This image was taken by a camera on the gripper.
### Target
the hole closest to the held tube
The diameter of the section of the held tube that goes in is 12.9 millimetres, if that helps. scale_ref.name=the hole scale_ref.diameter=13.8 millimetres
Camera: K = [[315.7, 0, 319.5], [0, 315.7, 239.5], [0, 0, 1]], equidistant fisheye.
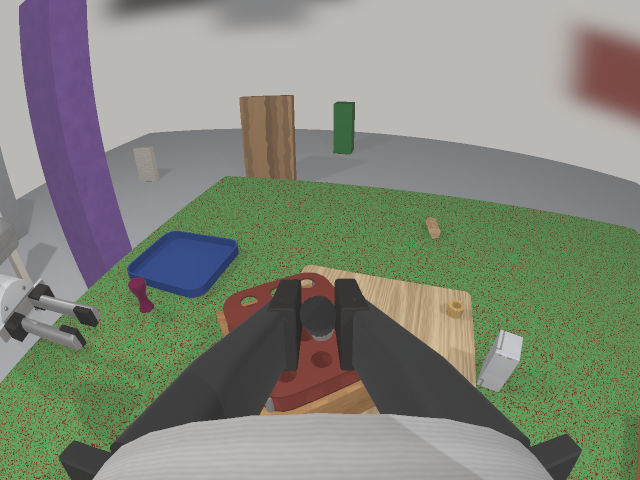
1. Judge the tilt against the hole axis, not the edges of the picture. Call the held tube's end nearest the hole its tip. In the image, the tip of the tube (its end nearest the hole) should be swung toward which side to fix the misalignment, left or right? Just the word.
left

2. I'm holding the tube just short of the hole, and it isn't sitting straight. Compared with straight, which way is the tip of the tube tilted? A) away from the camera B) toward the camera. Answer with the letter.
A

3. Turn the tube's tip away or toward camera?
toward

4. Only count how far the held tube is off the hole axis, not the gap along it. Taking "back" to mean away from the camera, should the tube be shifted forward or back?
back

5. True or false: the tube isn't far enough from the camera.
True
